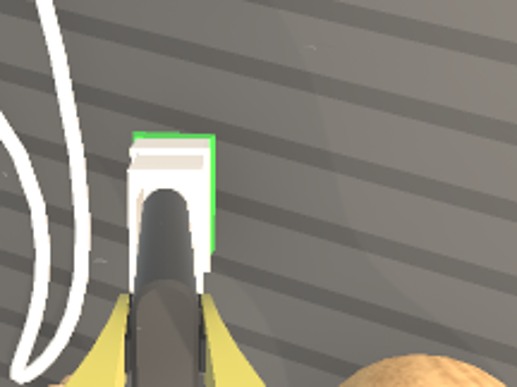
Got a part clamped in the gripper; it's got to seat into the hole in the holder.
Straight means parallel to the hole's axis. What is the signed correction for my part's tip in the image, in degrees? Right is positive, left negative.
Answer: 4°
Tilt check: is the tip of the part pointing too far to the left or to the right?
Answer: left
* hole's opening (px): (165, 234)
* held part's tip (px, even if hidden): (165, 237)
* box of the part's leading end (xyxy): [146, 191, 184, 281]
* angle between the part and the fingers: 0°
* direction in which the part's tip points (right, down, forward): [-0.03, -0.24, 0.97]
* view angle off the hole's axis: 18°
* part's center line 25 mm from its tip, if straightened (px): (159, 264)
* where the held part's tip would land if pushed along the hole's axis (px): (165, 234)
